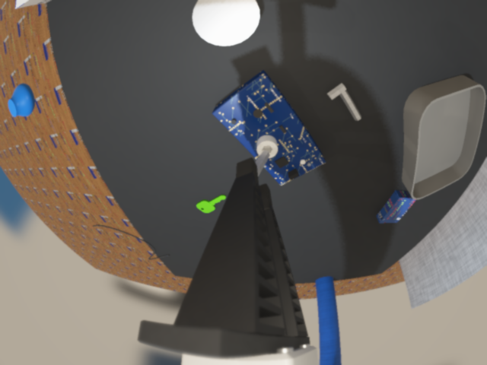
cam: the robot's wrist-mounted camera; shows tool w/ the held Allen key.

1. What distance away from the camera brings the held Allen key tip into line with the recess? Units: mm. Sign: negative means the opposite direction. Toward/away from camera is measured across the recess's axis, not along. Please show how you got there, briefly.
Tip at (265, 153), recess at (267, 150)
Gap along the axis ≈ 2.9 mm
Pushed straight in, it lands at (265, 151)
Its miss has a component of 1.1 px away from the camera
Scale that way ≈ 1.05 px/mm
Offset = 1.1 / 1.05 = 1.0 mm
=> -1.0
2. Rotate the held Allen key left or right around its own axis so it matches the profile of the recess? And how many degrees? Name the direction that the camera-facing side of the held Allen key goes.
Unclear from this view: probably between 21° left and 10° right. A closer look or another angle would help.
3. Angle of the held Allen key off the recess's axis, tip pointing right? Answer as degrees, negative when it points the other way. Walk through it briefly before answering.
Tip at (265, 153)
10 mm back along its center line: (261, 161)
If it were straight, that would be at (266, 161)
The difference has a component of 4.9 px left
At about 1.36 px/mm, that's 4.9 / 1.36 = 3.6 mm
Its rear end leans asin(3.6 / 10) = 21° that way, so its tip points right
=> 21
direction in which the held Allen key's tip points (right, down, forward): [0.41, -0.67, 0.62]
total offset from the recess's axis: 1.6 mm
